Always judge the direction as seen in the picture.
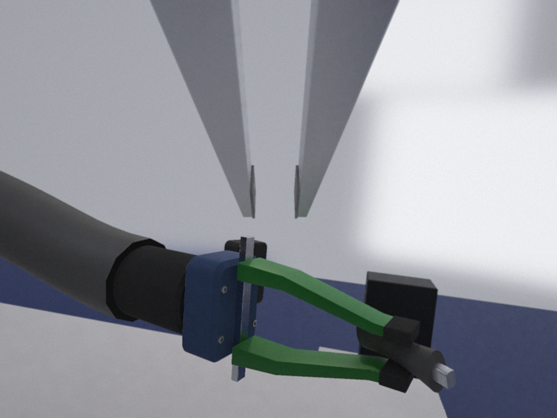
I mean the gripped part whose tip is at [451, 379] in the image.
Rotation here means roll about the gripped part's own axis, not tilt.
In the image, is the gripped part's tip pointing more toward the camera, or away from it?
toward
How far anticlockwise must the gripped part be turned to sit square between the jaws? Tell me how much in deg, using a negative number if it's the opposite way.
-17
